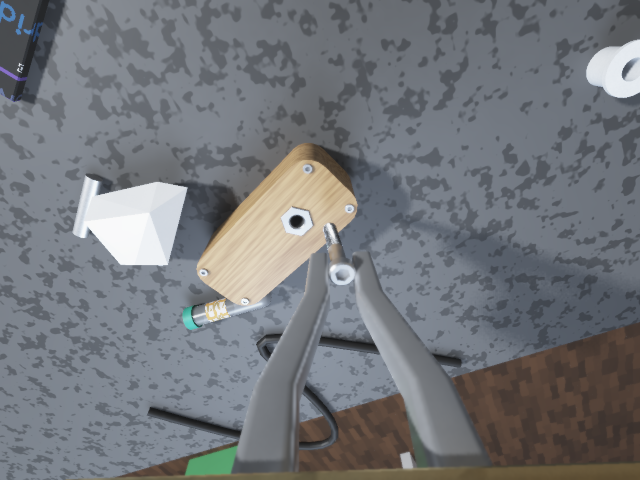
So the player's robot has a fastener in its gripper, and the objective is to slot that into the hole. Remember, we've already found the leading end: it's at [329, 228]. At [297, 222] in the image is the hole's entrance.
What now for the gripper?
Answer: Swing the fastener's tail end 3.9° left and 3.0° away from the camera, pivoting on its leading end. Shift the fastener 15 mm left and 1 mm away from the camera. Then slide it straight in.
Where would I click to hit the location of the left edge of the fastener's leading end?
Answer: [323, 228]
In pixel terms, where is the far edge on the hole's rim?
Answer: [297, 228]
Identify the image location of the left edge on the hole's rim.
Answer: [290, 222]
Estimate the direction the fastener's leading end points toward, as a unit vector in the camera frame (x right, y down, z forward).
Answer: [-0.08, -0.46, 0.88]
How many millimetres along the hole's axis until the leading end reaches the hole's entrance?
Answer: 8 mm
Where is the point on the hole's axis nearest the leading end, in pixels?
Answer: [296, 230]
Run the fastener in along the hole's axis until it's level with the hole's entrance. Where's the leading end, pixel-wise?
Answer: [328, 219]
